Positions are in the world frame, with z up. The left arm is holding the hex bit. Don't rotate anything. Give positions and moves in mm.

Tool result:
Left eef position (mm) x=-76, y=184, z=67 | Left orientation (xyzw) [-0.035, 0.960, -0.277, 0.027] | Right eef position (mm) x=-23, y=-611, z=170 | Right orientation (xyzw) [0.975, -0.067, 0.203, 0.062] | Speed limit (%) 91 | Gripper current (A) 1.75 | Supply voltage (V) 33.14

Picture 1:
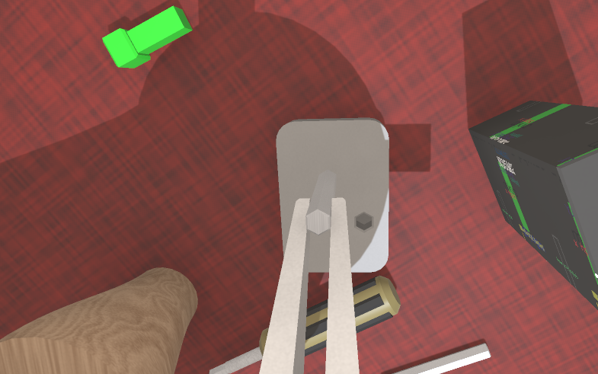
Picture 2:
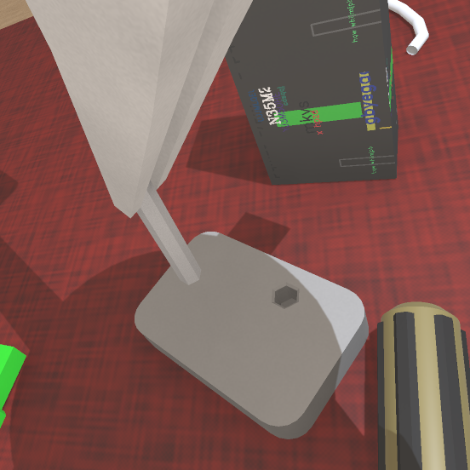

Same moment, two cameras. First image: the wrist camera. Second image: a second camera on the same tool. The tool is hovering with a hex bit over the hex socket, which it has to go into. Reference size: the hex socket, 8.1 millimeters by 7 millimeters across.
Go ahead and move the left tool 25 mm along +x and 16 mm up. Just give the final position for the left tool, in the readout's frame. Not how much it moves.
x=-51, y=184, z=83
